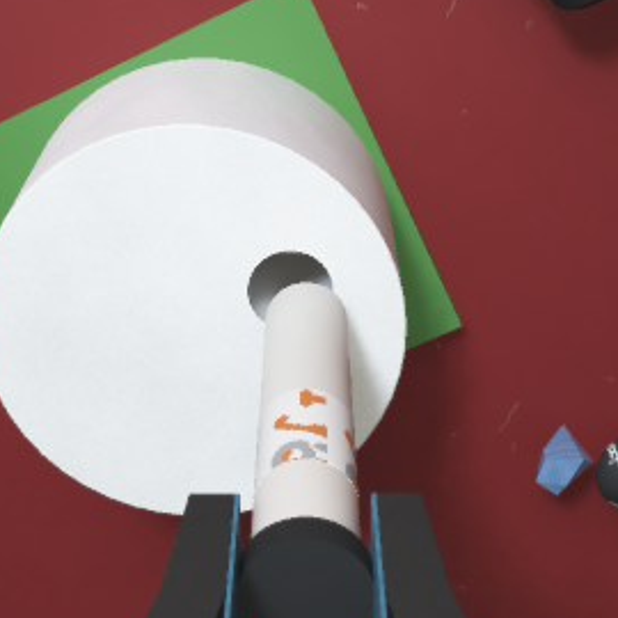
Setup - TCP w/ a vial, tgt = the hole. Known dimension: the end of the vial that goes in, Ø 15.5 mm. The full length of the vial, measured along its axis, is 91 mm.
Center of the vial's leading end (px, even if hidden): (306, 318)
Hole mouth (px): (290, 291)
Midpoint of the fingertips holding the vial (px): (305, 547)
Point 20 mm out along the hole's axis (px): (289, 334)
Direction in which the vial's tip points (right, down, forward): [0.00, -0.47, 0.88]
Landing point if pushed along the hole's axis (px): (306, 315)
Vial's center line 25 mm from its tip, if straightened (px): (306, 376)
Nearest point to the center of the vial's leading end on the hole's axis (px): (290, 294)
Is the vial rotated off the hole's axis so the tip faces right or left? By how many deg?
0°
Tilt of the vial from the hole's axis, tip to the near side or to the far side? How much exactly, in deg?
0°
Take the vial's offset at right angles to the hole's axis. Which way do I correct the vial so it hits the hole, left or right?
left
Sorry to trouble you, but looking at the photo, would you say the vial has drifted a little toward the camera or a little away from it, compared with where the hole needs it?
away
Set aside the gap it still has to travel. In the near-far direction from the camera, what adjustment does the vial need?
Move it nearer the camera.
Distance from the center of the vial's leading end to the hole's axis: 5.8 mm
